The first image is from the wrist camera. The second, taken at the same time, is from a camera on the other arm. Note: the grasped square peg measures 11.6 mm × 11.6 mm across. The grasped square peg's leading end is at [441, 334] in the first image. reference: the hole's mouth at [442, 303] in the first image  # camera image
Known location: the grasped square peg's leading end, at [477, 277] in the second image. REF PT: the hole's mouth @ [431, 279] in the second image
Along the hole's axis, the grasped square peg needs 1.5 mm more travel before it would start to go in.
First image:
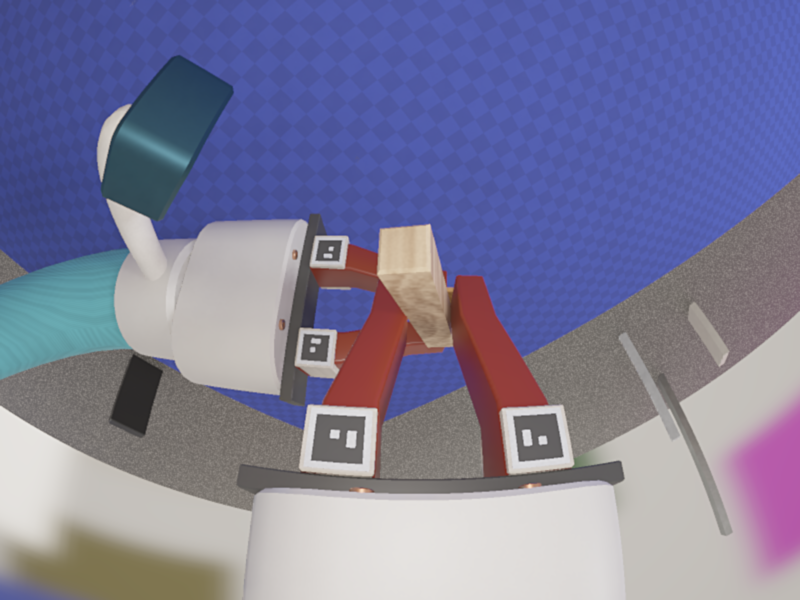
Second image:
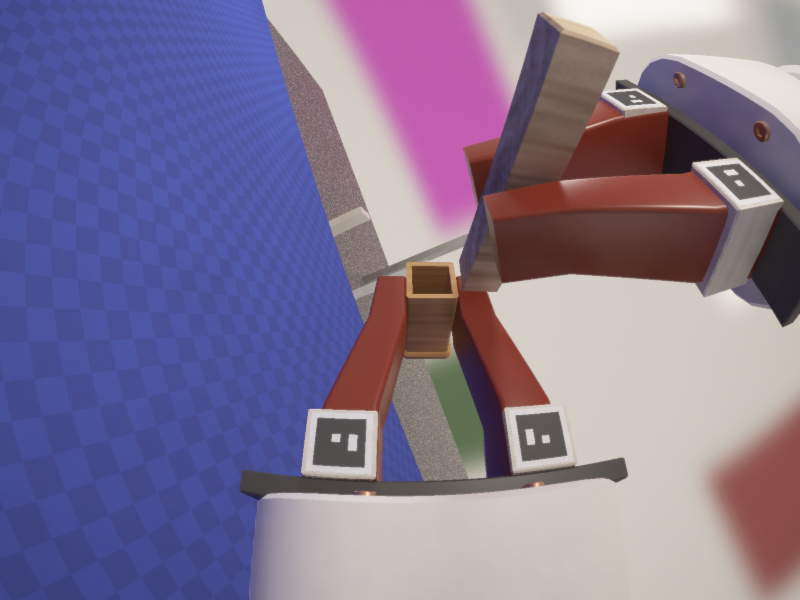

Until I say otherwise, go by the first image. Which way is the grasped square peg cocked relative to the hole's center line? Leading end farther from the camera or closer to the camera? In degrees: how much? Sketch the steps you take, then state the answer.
Leading end at [441, 334]
50 mm back along its center line: [424, 295]
If it were straight, that would be at [459, 285]
The difference has a component of 18.5 px closer to the camera
At about 3.03 px/mm, that's 18.5 / 3.03 = 6.1 mm
Its rear end leans asin(6.1 / 50) = 7° that way, so its leading end points farther from the camera
So: 7° farther
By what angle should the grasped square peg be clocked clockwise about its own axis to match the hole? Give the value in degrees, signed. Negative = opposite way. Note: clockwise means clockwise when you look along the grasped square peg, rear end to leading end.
+1
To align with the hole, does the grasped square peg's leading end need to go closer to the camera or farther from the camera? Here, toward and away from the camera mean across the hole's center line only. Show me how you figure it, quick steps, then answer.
The first image: leading end at [441, 334], hole at [442, 303]
The second image: leading end at [477, 277], hole at [431, 279]
Let g be the gap along the axis, d the offset away from the first image's camera, and s the offset to the right in the first image
s ≈ 3.9 mm
In the first image it looks -12.8 mm out along the axis: 0.39 g + 0.92 d - 0.03 s = -12.8
In the second image it looks 2.1 mm out along the axis: 0.7 g + 0.12 d + 0.7 s = 2.1
Solving: g = 1.6 mm, d = -14.5 mm
So: Farther
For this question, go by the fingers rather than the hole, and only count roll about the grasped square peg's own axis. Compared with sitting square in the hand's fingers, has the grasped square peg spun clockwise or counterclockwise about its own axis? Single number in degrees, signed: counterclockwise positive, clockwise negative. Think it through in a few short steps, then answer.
Across its leading end, its midline runs from [429, 334] to [453, 333]
Square in the fingers, that would run from [429, 334] to [453, 333]
So it's rolled about 0°
So: 0
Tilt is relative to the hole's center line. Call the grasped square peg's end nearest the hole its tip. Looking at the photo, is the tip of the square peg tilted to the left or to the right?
To the right.
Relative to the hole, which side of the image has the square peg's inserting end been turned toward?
Right
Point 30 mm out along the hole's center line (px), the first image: [450, 273]
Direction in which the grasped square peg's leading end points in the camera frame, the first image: [0.21, 0.33, 0.92]
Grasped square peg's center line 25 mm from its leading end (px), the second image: [499, 227]
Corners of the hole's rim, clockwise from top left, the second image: [411, 265], [448, 265], [452, 293], [412, 293]
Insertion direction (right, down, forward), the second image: [0.00, 0.65, 0.76]
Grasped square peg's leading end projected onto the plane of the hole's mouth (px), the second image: [476, 280]
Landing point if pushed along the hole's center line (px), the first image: [441, 335]
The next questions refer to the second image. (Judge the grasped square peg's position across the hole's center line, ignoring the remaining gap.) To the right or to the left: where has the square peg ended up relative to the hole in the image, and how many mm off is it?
To the right, 14.7 mm
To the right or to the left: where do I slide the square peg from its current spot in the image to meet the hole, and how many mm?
To the left, 14.7 mm
